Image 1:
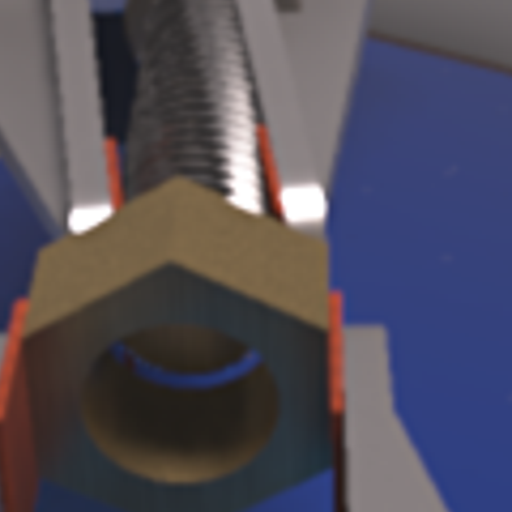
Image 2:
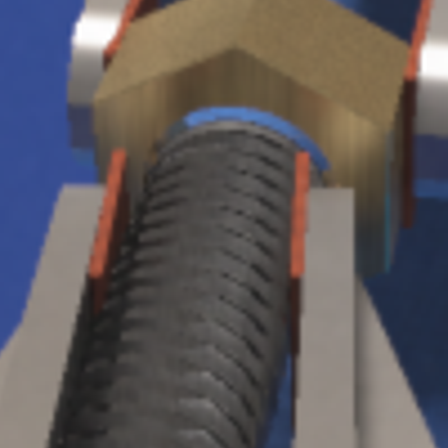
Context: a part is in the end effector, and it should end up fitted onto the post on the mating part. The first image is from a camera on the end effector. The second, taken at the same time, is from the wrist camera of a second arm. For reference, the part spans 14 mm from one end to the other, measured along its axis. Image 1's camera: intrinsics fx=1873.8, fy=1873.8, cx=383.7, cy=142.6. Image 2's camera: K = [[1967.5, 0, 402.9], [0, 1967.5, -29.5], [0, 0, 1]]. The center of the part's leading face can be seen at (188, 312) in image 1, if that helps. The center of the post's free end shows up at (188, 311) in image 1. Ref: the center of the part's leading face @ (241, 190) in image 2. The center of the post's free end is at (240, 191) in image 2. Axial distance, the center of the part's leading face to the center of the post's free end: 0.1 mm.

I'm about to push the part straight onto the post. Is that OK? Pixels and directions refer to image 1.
Yes. It's lined up and straight, so guide it straight on.
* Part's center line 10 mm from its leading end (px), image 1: (182, 379)
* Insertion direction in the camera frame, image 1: [-0.04, -0.50, 0.87]
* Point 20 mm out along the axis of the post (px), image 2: (283, 68)
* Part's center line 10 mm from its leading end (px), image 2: (263, 125)
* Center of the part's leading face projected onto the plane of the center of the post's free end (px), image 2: (240, 191)
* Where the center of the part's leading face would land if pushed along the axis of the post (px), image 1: (188, 311)
